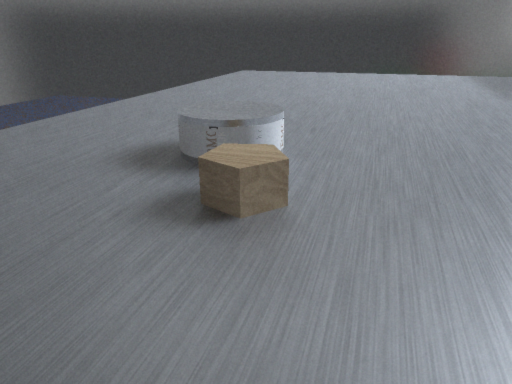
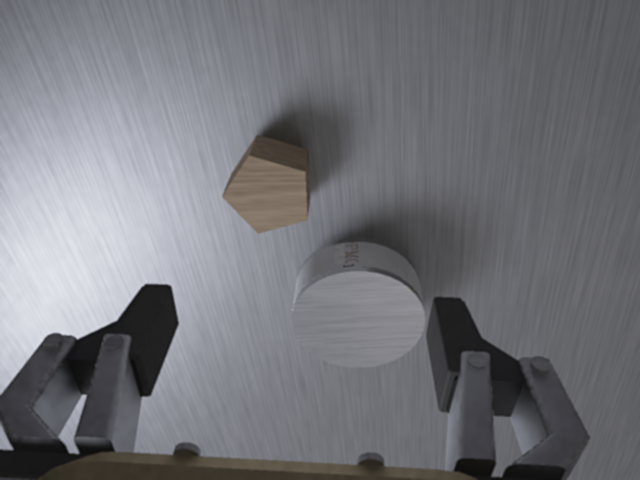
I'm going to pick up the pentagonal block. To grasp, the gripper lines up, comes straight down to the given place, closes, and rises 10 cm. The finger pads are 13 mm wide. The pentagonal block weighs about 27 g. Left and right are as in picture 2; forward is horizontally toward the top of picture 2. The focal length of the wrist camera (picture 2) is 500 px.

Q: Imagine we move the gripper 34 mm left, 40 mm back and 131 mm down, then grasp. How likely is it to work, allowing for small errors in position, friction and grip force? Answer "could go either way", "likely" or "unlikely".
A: could go either way

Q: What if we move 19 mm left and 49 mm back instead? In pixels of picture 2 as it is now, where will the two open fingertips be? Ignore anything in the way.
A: (146, 406) and (356, 417)

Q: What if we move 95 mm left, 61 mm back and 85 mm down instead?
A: (59, 274) and (203, 281)

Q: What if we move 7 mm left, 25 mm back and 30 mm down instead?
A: (191, 300) and (390, 309)

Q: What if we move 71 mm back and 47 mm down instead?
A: (231, 350) and (395, 358)
